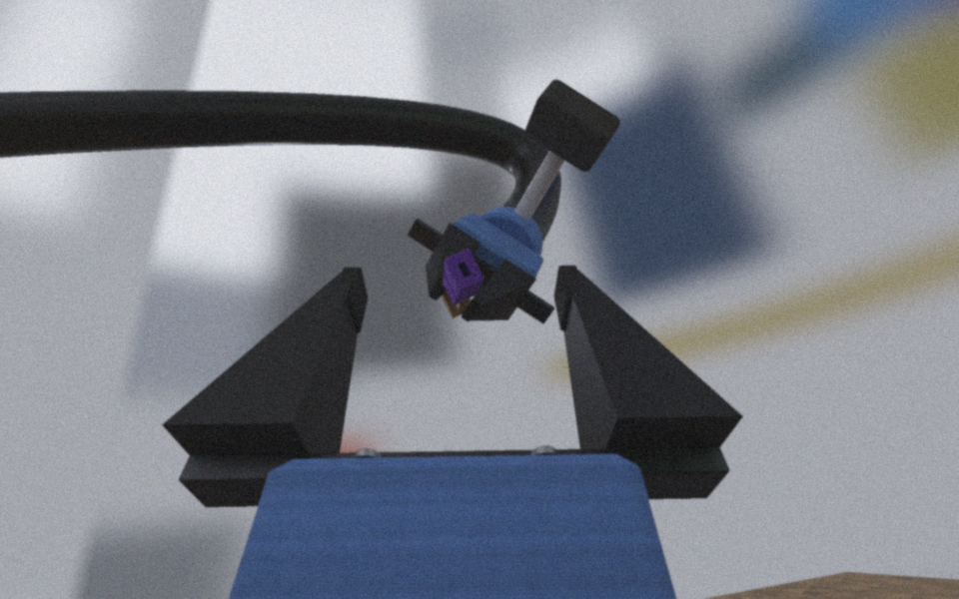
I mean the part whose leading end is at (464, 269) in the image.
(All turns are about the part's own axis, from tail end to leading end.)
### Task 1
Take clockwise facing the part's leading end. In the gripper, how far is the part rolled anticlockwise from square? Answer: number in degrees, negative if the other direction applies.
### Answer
-30.3

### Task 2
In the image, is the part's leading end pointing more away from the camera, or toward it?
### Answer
Toward
